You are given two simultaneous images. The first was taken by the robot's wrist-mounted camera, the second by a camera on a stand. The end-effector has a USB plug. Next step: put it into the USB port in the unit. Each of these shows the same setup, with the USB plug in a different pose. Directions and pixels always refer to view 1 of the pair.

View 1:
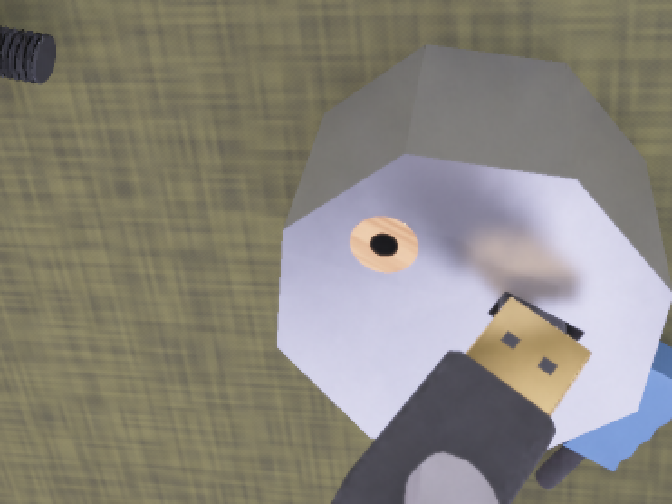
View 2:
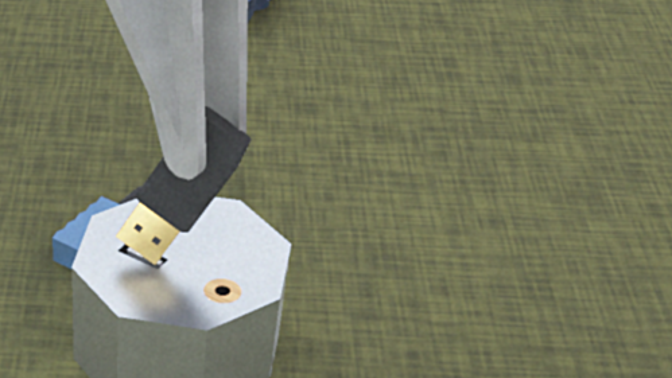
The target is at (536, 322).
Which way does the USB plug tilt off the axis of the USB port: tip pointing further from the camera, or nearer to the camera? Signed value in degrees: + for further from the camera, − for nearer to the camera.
-7
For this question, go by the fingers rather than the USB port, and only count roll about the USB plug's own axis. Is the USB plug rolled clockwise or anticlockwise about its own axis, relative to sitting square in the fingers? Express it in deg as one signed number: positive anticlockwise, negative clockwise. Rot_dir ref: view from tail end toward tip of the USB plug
15
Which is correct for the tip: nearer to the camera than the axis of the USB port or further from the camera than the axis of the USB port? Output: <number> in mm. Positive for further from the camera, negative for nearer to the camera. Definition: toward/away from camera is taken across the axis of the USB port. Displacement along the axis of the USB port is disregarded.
-2.2

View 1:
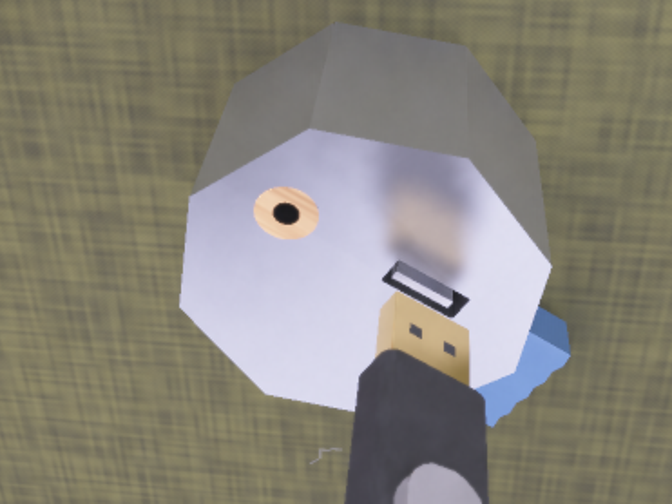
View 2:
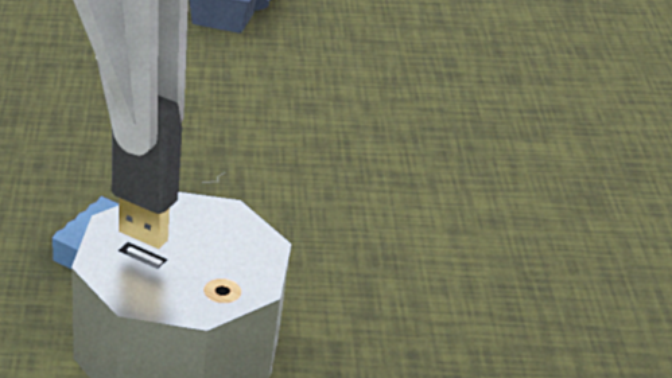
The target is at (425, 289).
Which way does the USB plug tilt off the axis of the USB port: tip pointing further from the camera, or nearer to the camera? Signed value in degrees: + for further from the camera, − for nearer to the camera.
0
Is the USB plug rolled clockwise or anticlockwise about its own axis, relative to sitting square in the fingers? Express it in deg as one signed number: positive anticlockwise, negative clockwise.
0
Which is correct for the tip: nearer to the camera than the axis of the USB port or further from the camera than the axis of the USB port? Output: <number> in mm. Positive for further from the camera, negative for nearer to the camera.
0.0

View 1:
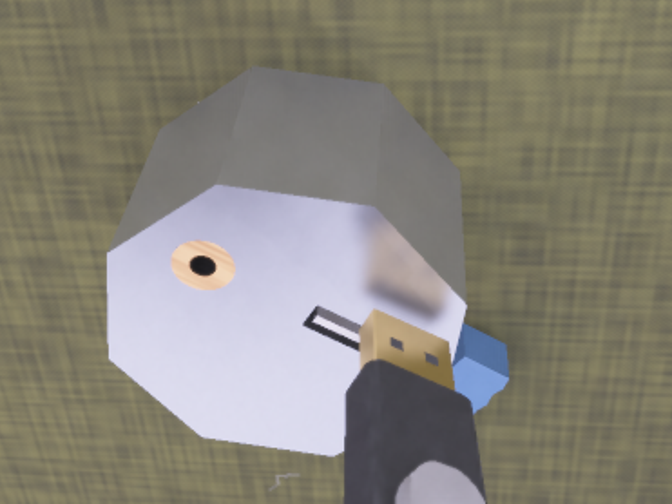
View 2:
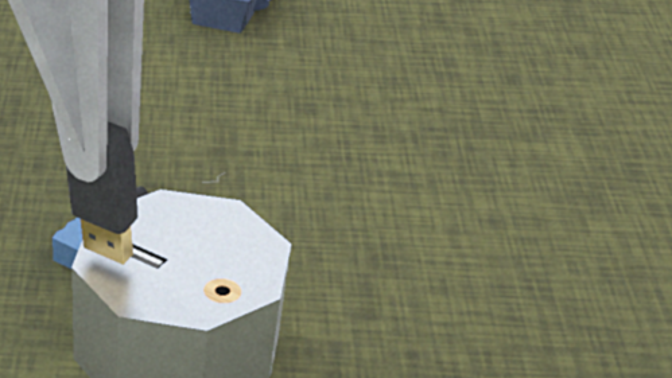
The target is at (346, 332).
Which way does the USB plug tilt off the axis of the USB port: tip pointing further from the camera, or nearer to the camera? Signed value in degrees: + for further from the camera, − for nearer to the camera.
7
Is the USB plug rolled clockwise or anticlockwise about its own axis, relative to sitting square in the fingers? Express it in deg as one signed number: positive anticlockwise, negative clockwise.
4
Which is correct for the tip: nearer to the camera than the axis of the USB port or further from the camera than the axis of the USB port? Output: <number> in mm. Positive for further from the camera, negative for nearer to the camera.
-3.6
